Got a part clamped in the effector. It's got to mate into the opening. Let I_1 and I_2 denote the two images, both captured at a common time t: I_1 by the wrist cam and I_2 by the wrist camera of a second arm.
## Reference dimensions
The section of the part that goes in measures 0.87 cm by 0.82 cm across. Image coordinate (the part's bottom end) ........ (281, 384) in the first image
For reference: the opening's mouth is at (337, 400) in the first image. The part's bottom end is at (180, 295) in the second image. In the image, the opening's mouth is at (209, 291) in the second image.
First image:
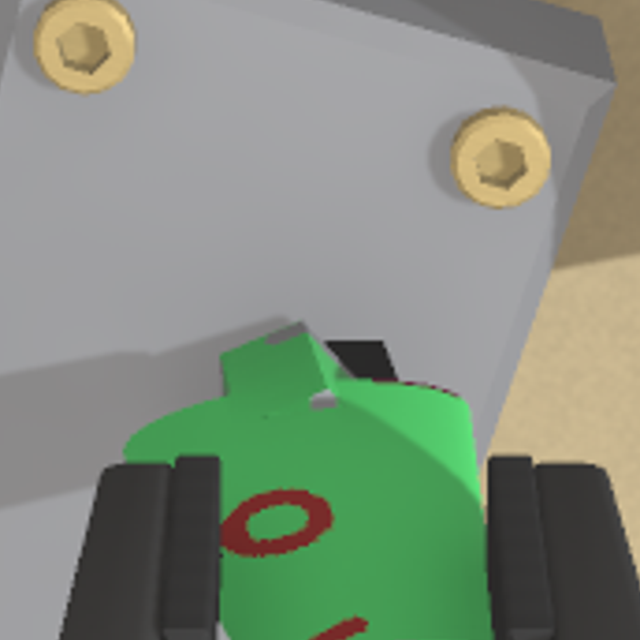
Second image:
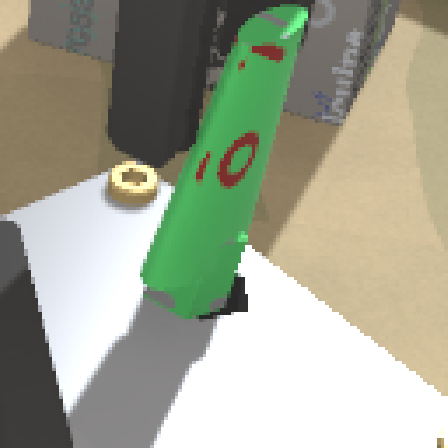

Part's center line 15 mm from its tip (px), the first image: (325, 512)
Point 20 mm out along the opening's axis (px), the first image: (340, 557)
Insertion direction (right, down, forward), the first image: [0.00, -0.47, 0.88]
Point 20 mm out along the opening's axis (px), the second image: (237, 135)
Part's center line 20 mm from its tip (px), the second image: (237, 129)
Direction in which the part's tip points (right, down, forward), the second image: [-0.18, 0.81, 0.56]
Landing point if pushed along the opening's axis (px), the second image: (179, 301)
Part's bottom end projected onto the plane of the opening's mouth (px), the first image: (281, 377)
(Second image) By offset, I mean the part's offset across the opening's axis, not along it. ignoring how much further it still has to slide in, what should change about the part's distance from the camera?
make it farther
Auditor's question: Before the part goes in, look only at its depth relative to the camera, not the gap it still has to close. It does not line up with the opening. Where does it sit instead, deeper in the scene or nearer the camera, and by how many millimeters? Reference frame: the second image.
Nearer the camera, 2.4 mm
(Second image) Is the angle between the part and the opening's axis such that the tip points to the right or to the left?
Left
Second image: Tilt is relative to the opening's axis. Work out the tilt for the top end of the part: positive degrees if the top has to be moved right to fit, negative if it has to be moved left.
-7.8°
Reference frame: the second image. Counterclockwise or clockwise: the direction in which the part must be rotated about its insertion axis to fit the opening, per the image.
clockwise
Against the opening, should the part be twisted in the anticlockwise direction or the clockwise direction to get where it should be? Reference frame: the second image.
clockwise
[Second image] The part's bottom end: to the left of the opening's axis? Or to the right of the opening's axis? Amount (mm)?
2.9 mm left
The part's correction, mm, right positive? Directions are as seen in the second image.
2.9 mm
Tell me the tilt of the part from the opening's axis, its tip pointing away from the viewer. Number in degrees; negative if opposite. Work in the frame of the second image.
-7.4
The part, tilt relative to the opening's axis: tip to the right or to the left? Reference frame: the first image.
Left
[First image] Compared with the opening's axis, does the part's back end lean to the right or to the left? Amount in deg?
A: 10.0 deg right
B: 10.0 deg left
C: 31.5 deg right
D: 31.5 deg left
A
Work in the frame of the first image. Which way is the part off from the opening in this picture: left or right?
left
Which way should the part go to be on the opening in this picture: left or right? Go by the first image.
right
